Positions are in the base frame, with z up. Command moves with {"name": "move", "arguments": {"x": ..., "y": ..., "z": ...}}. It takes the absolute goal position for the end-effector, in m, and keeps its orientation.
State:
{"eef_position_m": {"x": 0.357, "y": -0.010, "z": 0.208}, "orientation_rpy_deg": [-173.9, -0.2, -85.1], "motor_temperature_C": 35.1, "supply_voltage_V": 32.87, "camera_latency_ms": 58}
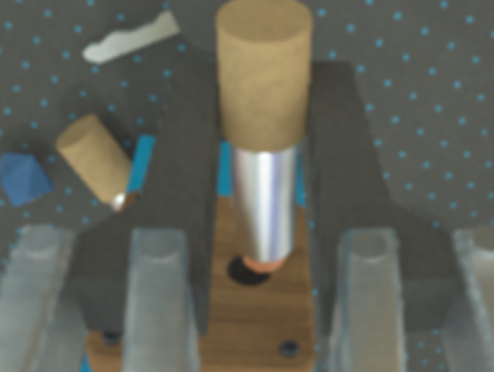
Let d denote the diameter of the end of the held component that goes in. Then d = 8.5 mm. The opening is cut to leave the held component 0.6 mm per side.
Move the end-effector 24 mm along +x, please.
{"name": "move", "arguments": {"x": 0.381, "y": -0.010, "z": 0.208}}
